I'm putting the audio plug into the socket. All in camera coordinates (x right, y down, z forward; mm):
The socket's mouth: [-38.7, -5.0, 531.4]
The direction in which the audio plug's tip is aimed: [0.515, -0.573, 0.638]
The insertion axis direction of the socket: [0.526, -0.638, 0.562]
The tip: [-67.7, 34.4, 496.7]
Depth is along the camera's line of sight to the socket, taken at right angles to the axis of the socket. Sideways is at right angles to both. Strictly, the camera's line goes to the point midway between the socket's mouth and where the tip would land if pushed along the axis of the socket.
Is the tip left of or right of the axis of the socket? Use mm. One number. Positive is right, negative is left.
2.7

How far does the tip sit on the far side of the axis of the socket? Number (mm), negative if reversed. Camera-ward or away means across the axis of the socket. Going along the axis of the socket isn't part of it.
-1.5

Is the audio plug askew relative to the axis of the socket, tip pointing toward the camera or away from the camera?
Away
